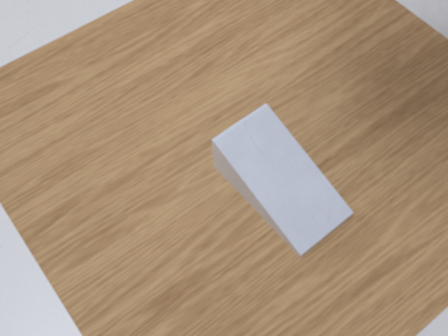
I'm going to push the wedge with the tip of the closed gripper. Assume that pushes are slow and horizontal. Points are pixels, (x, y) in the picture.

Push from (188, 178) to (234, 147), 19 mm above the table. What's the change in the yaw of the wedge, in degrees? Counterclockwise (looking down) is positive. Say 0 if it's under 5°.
-21
